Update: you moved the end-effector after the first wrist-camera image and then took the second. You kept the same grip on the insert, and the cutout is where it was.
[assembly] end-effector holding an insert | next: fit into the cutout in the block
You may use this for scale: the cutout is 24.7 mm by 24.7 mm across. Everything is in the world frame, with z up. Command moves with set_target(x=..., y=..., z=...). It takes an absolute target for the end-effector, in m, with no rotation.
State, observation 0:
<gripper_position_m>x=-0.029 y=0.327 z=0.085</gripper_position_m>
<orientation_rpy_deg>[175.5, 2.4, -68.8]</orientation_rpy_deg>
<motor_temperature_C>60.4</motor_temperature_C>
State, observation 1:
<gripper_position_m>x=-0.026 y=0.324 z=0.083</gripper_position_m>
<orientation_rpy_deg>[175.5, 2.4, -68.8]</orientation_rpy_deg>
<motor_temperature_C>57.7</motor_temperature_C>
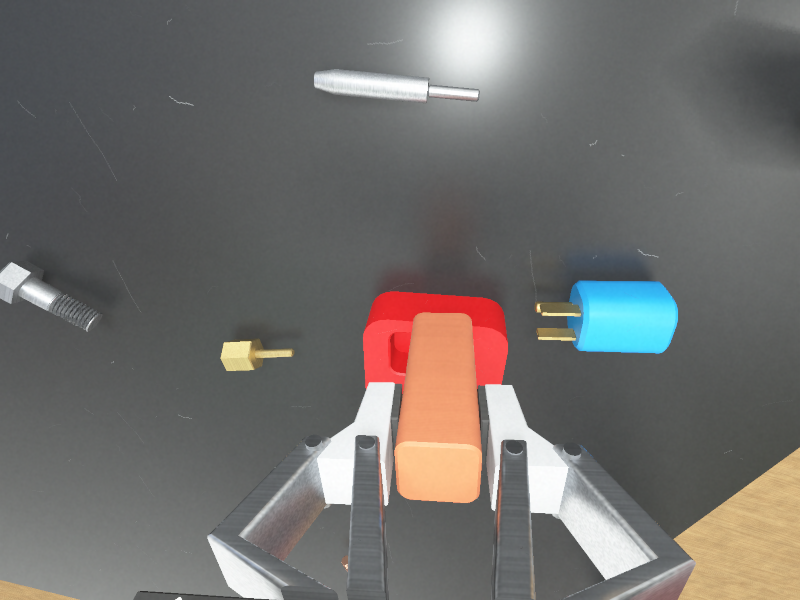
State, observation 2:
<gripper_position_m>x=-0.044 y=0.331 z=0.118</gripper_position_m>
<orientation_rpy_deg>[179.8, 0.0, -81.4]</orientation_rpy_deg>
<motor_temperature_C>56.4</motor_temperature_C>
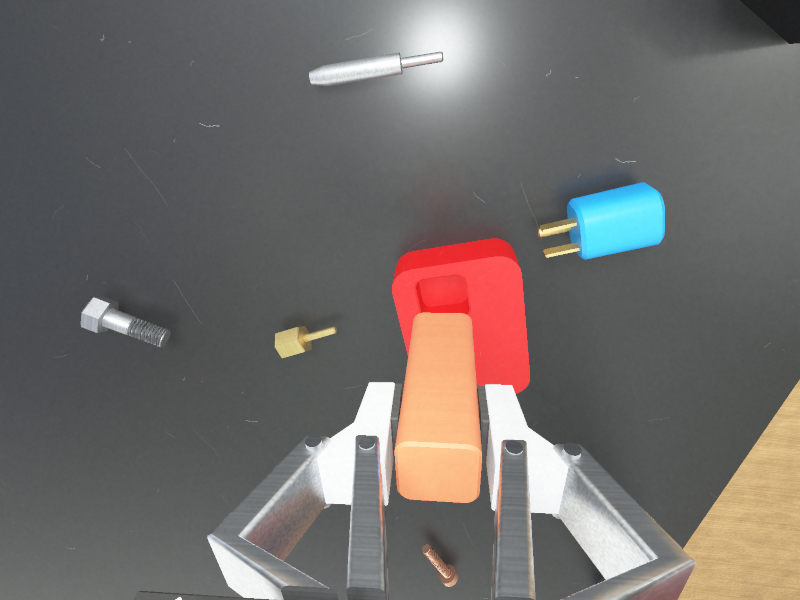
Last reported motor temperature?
56.4 C

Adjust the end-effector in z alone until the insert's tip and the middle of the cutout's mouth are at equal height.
set_target(x=-0.044, y=0.331, z=0.080)

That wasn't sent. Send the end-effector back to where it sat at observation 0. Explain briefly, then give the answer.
Now at x=-0.044 y=0.331 z=0.118
Move by x=0.015 y=-0.004 z=-0.033
x: -0.044 + 0.015 = -0.029
y: 0.331 - 0.004 = 0.327
z: 0.118 - 0.033 = 0.085
Answer: set_target(x=-0.029, y=0.327, z=0.085)
